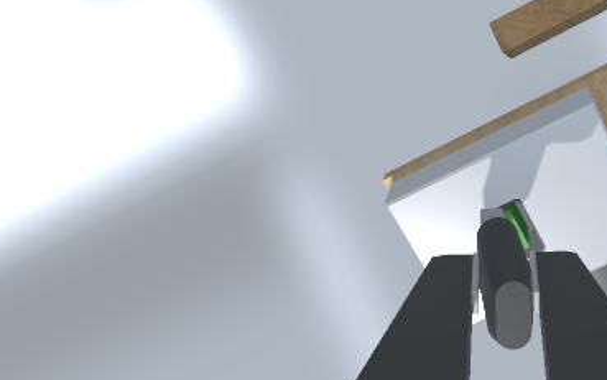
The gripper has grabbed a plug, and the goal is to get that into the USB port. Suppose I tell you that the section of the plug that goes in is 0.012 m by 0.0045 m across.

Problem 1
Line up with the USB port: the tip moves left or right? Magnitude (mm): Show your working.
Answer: Tip at (492, 235), USB port at (520, 229)
Gap along the axis ≈ 3.2 mm
Pushed straight in, it lands at (492, 229)
Its miss has a component of 28.8 px left
Scale that way ≈ 4.75 px/mm
Offset = 28.8 / 4.75 = 6.1 mm
Answer: 6.1 mm right
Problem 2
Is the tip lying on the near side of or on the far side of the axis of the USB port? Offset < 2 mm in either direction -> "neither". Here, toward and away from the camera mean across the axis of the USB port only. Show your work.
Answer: Tip at (492, 235), USB port at (520, 229)
Gap along the axis ≈ 3.2 mm
Pushed straight in, it lands at (492, 229)
Its miss has a component of 1.4 px to the near side
Scale that way ≈ 4.36 px/mm
Offset = 1.4 / 4.36 = 0.3 mm
Answer: neither
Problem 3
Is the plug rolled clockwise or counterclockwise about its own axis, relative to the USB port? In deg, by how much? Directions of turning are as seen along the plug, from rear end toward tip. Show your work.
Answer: Across its tip, its midline runs from (481, 236) to (502, 234)
Matched to the USB port, that would run from (482, 240) to (501, 230)
So it's rolled about 25° clockwise
Answer: 25° clockwise
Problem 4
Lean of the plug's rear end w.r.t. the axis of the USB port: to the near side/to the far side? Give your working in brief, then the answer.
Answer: Tip at (492, 235)
30 mm back along its center line: (508, 298)
If it were straight, that would be at (492, 305)
The difference has a component of 5.6 px to the near side
At about 5.07 px/mm, that's 5.6 / 5.07 = 1.1 mm
Its rear end leans asin(1.1 / 30) = 2° that way, so its tip points to the far side
Answer: near side
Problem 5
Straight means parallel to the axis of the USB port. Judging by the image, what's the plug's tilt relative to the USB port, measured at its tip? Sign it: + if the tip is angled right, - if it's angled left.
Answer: -6°
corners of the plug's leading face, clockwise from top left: (479, 208), (501, 207), (503, 261), (482, 262)
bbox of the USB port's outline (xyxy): [497, 200, 543, 257]
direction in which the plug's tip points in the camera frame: [-0.11, -0.38, 0.92]
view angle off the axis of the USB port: 23°
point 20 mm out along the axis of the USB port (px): (524, 271)
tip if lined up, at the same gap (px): (521, 235)
